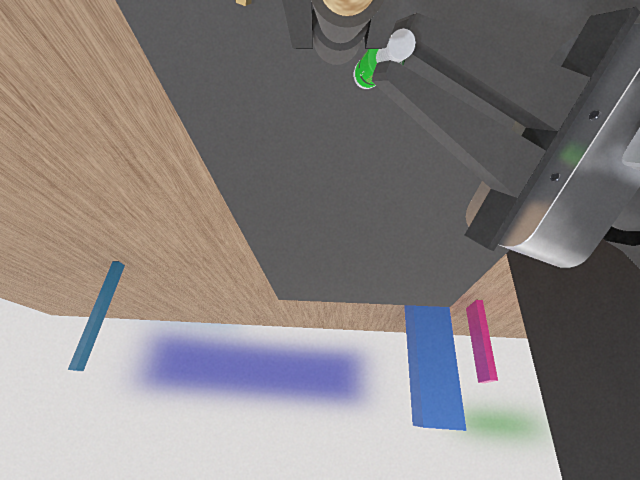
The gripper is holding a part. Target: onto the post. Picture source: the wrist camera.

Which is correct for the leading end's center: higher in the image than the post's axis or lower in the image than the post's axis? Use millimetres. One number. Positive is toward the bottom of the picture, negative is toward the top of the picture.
-2
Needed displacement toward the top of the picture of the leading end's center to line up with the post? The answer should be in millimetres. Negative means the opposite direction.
-2
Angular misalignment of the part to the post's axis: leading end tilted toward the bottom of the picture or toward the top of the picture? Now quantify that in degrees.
4 degrees down
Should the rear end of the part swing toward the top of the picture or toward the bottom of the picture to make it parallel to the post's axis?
Down
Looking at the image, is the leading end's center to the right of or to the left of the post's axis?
Left
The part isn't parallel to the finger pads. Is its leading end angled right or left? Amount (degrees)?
0 degrees
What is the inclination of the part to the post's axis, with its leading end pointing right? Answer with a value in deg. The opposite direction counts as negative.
0
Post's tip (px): (402,44)
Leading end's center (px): (337,38)
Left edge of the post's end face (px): (388,44)
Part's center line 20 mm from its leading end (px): (340,20)
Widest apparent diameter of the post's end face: 31 px
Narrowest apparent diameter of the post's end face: 26 px
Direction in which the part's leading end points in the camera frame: [-0.01, -0.31, 0.95]
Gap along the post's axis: 3 mm
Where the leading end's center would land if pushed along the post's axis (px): (336,39)
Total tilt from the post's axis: 4 degrees
